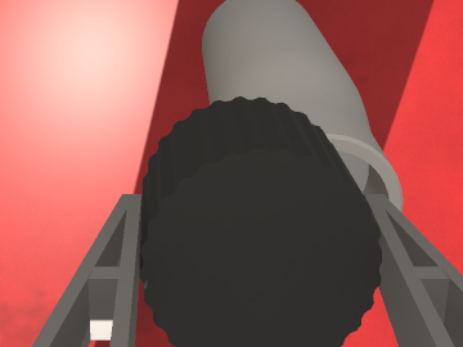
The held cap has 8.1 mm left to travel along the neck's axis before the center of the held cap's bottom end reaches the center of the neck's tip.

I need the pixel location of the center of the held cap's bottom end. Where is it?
(243, 194)
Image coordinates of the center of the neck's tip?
(322, 210)
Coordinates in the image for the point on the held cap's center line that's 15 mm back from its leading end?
(256, 241)
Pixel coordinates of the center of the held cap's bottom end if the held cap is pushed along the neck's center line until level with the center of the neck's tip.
(239, 171)
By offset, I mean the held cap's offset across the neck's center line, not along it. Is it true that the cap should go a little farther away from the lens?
Yes
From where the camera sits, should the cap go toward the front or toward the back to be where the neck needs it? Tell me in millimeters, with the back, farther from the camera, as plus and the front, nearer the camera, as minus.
+14.5 mm
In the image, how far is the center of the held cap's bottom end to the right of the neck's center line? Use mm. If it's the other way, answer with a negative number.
-14.8
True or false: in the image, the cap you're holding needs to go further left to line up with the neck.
False
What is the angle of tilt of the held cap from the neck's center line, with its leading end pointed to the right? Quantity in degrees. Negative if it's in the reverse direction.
-2
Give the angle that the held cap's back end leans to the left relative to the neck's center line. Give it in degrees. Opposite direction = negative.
-2
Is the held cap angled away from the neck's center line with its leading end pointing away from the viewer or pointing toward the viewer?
away
